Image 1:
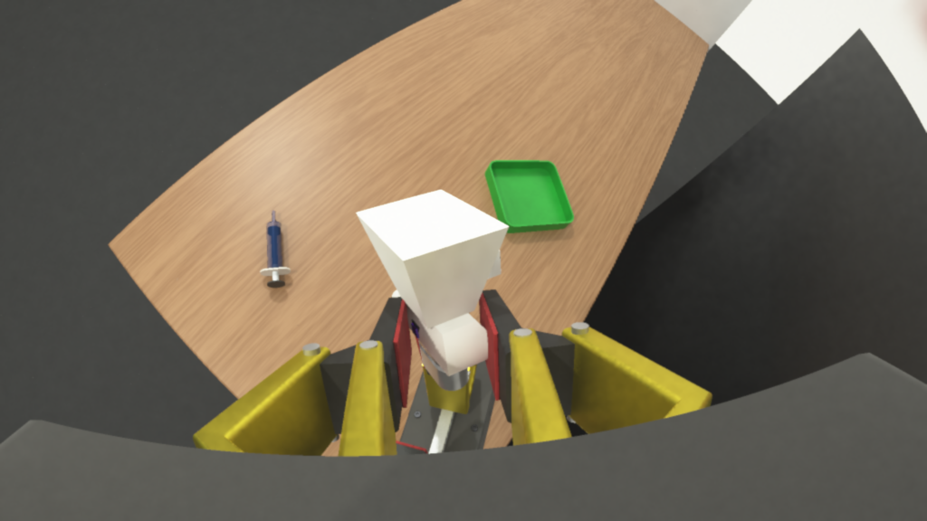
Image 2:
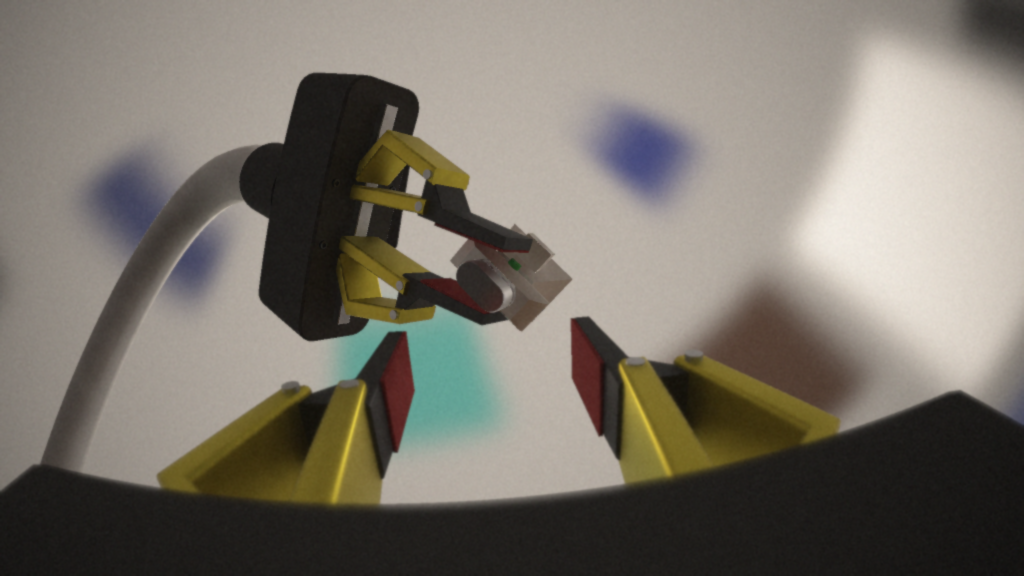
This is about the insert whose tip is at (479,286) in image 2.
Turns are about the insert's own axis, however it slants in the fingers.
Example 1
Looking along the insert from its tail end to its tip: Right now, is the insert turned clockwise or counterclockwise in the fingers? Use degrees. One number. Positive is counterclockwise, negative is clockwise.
+25
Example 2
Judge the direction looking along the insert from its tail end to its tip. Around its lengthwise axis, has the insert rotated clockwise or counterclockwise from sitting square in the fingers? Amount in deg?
25 degrees counterclockwise
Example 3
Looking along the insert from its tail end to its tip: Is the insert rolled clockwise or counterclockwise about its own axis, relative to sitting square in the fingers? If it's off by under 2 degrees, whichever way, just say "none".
Counterclockwise
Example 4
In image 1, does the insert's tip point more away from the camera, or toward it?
Away
